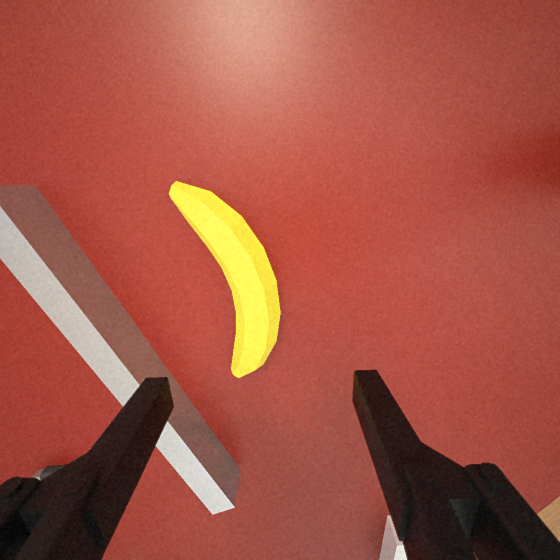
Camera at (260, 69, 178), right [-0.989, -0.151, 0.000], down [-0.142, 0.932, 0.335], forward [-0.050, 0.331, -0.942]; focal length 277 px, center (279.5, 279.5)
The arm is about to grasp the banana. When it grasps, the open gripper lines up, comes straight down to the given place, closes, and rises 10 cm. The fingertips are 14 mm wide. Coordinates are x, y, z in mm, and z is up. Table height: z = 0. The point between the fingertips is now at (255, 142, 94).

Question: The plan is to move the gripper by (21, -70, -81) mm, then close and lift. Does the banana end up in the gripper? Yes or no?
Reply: No

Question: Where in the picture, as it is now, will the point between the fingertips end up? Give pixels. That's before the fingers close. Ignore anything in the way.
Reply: (250, 182)

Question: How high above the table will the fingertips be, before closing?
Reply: 13 mm
